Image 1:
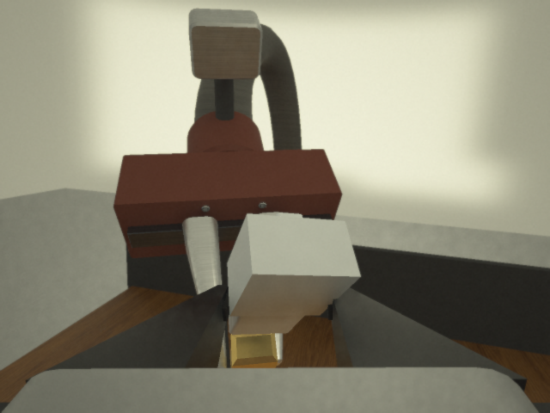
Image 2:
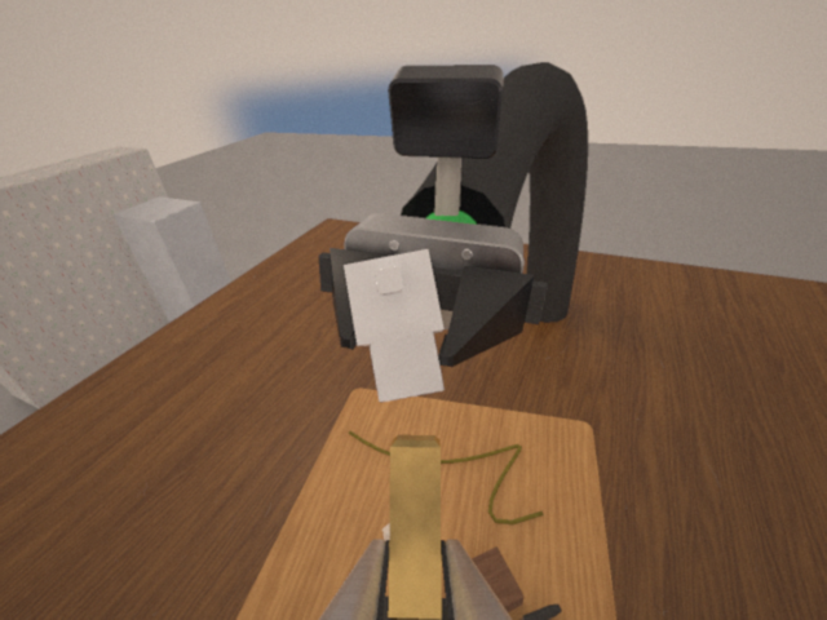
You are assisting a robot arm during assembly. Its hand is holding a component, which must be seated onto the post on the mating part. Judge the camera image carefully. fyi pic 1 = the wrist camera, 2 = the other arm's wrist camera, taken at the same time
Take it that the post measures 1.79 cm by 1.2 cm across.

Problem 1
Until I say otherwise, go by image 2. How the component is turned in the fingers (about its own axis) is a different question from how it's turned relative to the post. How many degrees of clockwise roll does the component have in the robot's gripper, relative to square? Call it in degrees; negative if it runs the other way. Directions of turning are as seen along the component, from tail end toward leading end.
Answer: -8
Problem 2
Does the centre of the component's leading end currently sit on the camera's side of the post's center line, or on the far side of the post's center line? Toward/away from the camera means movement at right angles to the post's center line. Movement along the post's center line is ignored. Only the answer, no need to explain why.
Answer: camera's side
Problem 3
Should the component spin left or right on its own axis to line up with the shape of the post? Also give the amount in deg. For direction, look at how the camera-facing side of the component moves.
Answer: 0°
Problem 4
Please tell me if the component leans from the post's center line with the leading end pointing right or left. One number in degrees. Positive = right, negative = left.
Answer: 11
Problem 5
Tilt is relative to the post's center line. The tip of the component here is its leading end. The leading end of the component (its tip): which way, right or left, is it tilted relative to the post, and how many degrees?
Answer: Right, 11°
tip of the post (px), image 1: (254, 346)
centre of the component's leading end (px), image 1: (257, 311)
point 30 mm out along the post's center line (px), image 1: (259, 319)
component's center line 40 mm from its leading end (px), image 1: (293, 259)
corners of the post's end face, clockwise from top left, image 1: (236, 337), (270, 334), (272, 355), (237, 358)
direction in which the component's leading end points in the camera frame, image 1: [-0.29, 0.60, 0.75]
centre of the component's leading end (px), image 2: (412, 394)
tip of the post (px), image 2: (416, 437)
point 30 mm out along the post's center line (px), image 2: (416, 355)
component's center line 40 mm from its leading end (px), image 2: (392, 284)
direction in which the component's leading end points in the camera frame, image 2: [0.18, 0.98, -0.11]
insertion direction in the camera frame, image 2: [0.00, 1.00, -0.10]
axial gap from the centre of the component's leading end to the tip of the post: 16.7 mm
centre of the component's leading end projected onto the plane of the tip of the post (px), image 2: (412, 442)
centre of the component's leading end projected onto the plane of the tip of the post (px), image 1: (255, 327)
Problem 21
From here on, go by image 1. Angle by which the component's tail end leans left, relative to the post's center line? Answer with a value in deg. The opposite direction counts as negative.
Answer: -11
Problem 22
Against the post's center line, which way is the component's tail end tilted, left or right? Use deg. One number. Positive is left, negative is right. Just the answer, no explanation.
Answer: -11
